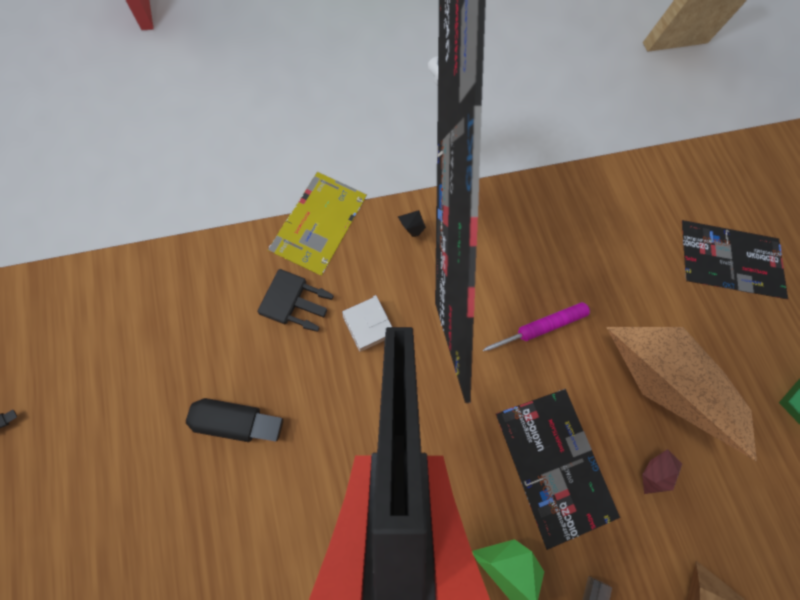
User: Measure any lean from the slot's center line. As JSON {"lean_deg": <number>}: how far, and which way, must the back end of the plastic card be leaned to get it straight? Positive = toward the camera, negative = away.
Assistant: {"lean_deg": 7}
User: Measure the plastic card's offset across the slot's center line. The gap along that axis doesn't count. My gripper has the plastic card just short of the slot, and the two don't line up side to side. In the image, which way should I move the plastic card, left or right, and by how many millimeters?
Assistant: Left, 10 mm
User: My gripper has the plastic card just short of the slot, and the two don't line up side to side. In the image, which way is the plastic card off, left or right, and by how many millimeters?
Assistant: Right, 10 mm
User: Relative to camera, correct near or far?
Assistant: Near
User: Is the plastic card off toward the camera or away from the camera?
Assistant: away from the camera
